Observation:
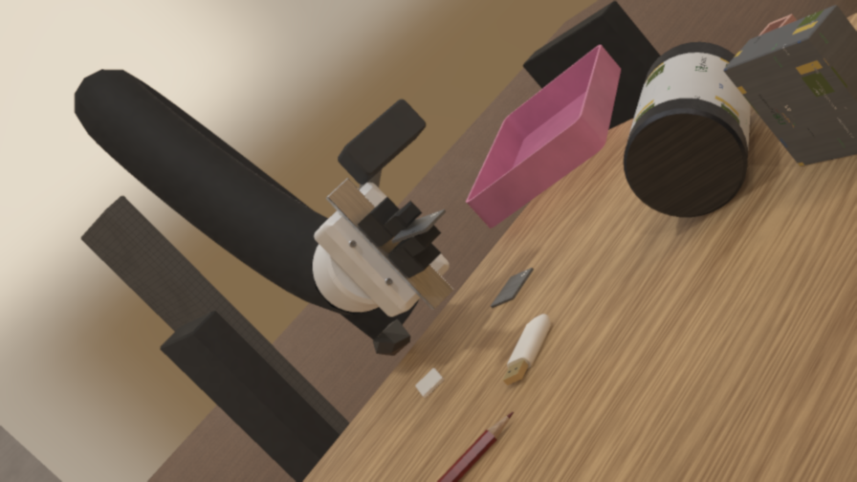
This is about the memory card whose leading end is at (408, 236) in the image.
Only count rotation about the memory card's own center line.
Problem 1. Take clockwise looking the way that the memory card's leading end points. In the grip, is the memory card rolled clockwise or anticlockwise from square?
anticlockwise
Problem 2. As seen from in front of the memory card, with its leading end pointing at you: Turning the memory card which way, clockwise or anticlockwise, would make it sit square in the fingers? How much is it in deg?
anticlockwise, 19.3 degrees
